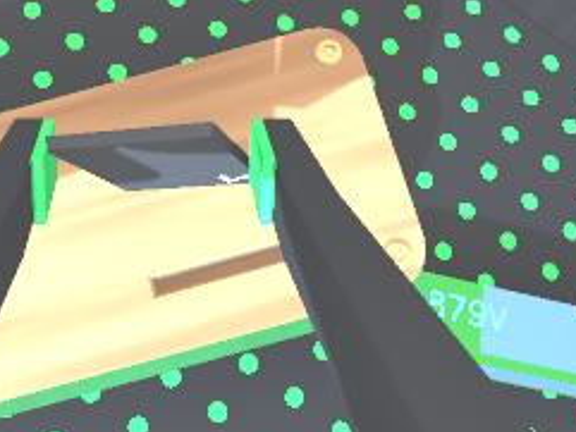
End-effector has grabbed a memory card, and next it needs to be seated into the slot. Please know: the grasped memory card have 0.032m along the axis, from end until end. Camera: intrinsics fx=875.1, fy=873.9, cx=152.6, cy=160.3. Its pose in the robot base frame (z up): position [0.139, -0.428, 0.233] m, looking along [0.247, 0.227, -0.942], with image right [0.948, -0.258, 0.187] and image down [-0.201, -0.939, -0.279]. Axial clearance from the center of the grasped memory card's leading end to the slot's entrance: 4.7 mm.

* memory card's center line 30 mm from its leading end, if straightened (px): (189, 137)

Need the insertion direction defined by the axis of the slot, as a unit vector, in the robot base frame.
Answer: [0.26, 0.00, -0.97]
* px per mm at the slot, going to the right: 5.9

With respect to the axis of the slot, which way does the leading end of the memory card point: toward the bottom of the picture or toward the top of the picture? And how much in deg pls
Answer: 0°

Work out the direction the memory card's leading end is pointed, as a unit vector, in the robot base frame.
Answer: [0.50, -0.07, -0.87]

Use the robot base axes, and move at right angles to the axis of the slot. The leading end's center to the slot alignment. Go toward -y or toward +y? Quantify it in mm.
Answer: -y, 14.7 mm

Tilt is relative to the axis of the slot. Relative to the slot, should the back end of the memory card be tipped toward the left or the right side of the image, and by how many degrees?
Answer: Toward the right side, 16 degrees

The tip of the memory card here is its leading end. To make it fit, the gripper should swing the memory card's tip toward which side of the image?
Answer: Left
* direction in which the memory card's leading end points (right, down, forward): [0.33, 0.21, 0.92]

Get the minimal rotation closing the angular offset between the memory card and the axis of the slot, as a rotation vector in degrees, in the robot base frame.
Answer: [4, 15, 1]

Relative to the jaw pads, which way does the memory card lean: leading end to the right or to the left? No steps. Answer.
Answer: right

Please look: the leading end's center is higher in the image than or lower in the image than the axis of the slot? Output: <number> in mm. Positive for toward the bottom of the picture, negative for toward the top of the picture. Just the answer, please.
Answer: -13.9
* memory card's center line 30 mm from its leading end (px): (130, 139)
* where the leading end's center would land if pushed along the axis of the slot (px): (194, 186)
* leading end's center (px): (193, 181)

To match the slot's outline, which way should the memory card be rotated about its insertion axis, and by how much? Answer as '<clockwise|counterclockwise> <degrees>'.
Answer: counterclockwise 15

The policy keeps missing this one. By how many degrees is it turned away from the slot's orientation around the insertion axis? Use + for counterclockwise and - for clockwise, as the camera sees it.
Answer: -15°
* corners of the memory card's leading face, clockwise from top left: (126, 179), (263, 170), (264, 182), (126, 191)
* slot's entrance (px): (224, 266)

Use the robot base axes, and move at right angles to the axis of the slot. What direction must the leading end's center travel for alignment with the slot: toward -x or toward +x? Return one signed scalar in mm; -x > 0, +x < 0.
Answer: -1.1
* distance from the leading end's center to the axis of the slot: 14.8 mm
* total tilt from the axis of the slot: 16°
